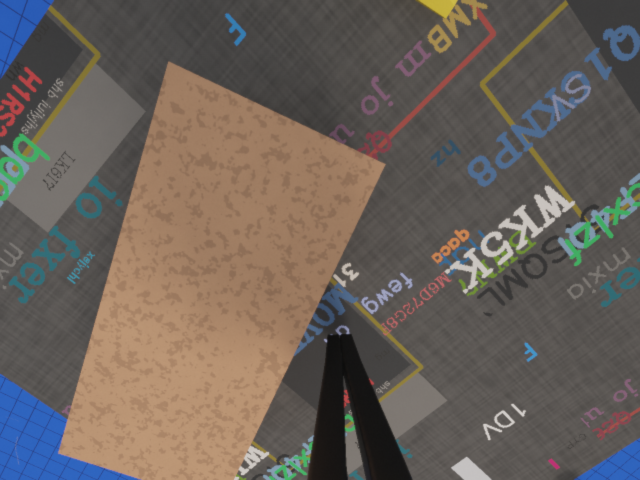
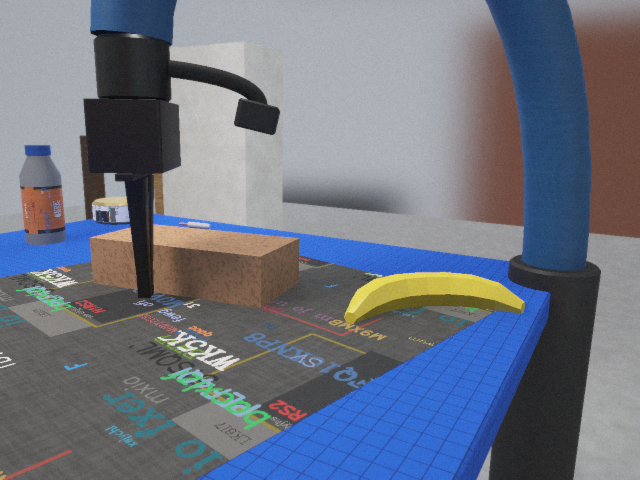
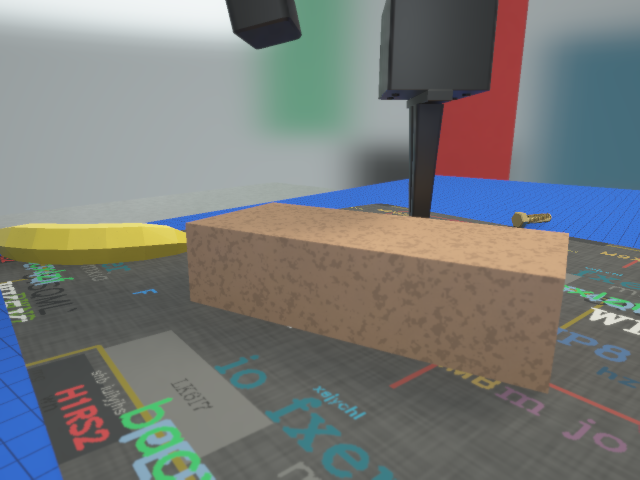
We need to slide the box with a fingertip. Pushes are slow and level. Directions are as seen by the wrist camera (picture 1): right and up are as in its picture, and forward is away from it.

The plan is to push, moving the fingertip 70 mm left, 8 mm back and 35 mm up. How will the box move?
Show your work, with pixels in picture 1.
The push goes from [339, 342] to [219, 286].
In picture 1, it goes mostly left.
The center of mass is at [220, 303]. Projected to the push's height, it's at [229, 290].
The push's line passes through the center of mass.
Pushing left, through the center of mass, slides it with almost no turn.
Answer: It slides along with almost no turn.

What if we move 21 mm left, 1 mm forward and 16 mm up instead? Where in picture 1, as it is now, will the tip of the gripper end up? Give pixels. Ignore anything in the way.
[305, 315]

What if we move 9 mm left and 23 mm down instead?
[325, 380]

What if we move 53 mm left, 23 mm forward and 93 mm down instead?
[262, 462]
